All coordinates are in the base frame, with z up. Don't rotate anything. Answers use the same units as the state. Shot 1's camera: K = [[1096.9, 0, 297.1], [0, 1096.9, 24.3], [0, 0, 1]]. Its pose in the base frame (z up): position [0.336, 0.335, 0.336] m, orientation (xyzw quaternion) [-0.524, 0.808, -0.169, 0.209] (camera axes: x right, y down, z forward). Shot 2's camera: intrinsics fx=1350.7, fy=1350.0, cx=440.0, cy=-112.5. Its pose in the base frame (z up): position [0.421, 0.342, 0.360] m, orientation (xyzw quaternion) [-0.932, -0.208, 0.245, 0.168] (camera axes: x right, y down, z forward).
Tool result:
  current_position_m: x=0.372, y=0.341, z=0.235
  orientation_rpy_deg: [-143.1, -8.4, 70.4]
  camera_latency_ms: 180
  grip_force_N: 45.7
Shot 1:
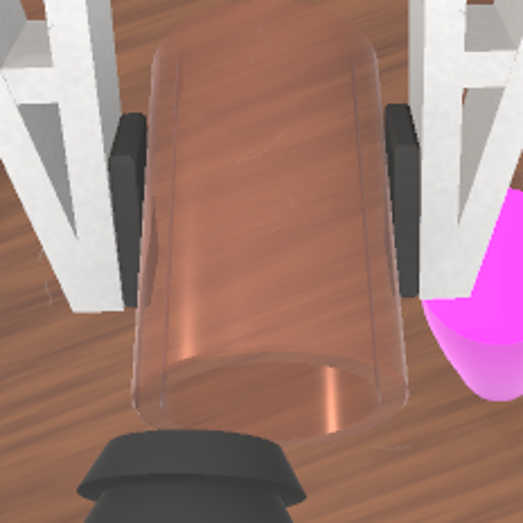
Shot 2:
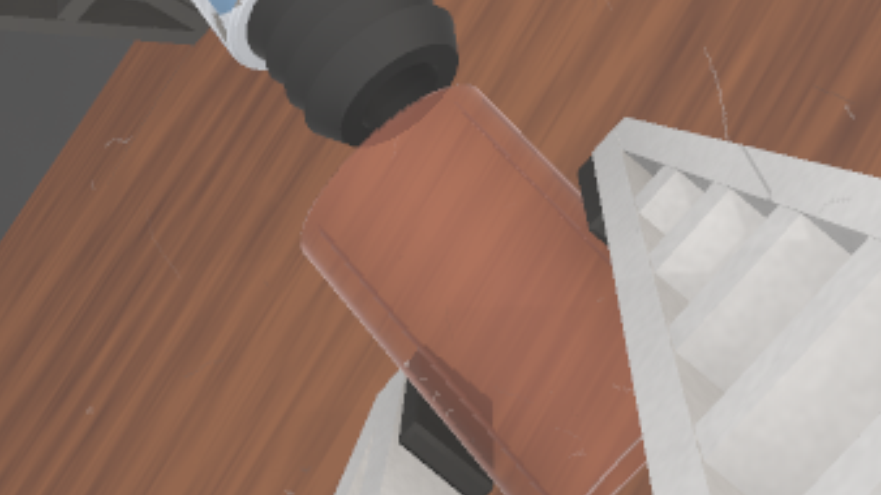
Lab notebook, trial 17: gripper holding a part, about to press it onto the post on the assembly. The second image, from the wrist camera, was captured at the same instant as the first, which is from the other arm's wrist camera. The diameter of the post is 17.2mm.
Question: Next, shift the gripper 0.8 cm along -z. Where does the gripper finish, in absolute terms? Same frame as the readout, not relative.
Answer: x=0.372, y=0.341, z=0.227
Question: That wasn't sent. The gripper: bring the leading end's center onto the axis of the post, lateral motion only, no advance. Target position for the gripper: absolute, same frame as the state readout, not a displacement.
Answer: x=0.374, y=0.346, z=0.238
